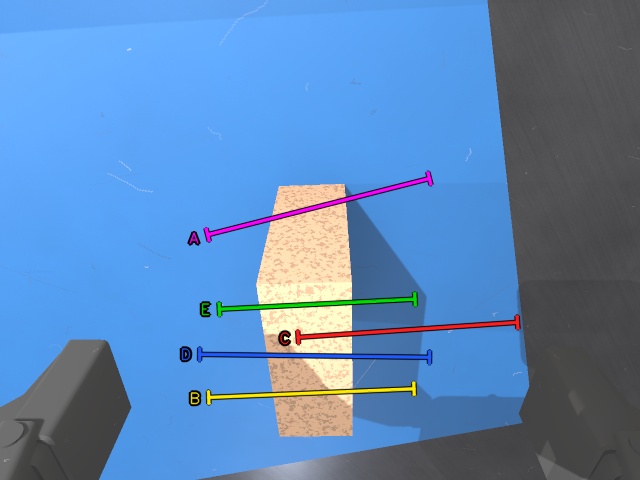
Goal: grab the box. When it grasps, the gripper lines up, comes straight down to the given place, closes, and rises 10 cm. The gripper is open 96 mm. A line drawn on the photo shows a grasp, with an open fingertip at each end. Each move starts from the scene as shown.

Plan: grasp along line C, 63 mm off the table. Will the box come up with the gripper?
No.

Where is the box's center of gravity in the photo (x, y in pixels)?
(313, 303)

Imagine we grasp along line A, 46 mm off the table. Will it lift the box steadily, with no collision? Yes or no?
No
